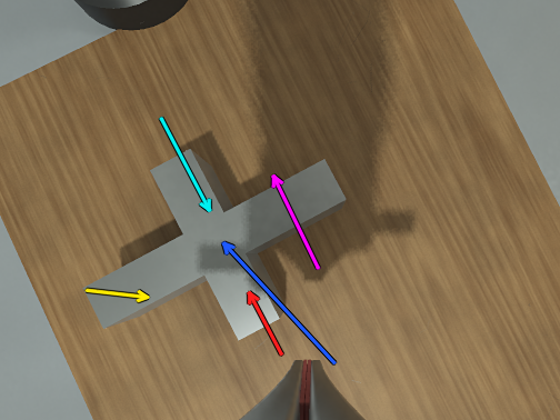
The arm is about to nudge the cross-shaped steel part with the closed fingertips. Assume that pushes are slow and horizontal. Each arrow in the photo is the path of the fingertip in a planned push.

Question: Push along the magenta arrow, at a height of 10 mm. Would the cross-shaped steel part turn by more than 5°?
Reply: Yes
